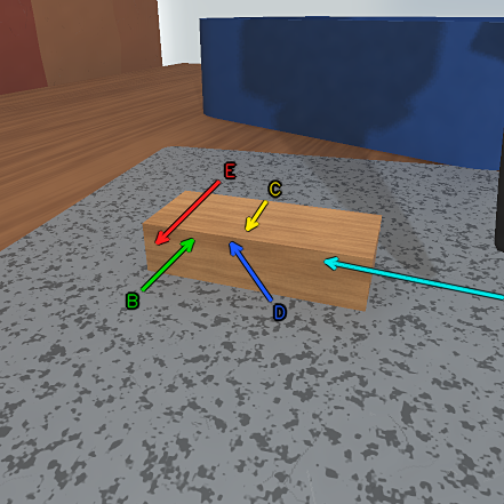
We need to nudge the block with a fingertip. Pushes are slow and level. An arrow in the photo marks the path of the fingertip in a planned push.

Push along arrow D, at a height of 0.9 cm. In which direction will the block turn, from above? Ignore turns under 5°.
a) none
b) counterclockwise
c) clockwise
c
